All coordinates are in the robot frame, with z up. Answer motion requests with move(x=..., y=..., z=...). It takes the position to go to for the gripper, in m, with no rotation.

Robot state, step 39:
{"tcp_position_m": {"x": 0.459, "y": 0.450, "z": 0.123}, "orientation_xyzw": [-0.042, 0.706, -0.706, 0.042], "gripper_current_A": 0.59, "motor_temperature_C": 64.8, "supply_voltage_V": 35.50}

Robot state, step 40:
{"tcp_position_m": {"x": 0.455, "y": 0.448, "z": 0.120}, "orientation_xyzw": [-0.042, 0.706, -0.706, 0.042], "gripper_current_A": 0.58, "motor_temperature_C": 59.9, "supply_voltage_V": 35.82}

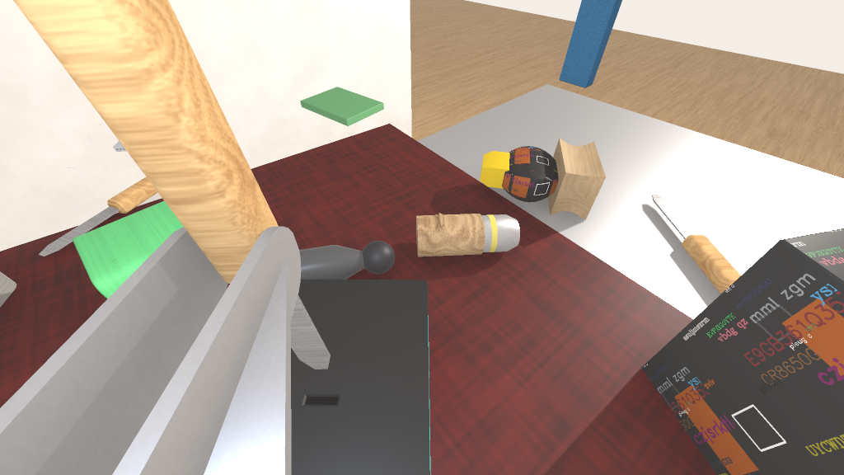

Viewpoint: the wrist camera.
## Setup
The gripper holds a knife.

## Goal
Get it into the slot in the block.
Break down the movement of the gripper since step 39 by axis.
{"x": -0.004, "y": -0.002, "z": -0.003}
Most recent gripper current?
0.58 A
